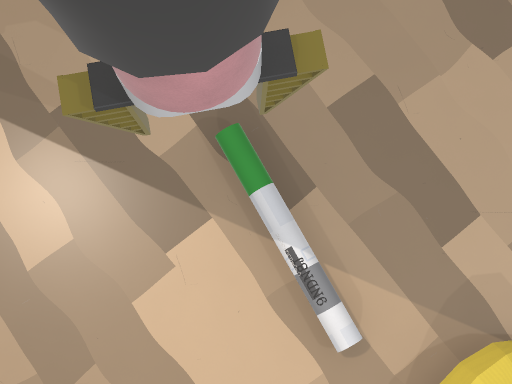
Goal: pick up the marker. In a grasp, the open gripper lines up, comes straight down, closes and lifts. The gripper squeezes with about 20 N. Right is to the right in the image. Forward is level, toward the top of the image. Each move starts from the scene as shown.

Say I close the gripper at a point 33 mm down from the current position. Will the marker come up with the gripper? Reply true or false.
false

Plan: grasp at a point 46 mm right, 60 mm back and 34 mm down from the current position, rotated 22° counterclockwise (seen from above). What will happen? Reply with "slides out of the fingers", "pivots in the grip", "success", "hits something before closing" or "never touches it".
success

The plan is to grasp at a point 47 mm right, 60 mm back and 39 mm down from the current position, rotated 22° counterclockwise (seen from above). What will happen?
It's held firmly, and lifts cleanly.

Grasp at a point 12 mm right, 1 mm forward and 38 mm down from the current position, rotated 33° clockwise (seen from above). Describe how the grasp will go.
It slips out as the fingers close.

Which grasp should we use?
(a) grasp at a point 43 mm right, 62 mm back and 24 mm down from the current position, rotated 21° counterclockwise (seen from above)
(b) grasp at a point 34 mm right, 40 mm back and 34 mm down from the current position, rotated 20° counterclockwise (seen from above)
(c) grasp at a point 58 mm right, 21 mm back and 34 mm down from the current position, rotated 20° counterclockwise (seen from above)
(b)

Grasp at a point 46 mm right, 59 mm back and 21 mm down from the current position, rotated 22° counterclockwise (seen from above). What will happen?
The fingers miss it, and close on air.

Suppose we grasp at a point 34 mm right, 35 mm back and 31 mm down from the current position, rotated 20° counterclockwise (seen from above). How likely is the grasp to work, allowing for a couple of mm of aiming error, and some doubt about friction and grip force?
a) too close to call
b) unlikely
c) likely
a

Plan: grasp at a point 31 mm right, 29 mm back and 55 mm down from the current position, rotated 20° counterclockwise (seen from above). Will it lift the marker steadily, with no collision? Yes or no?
No
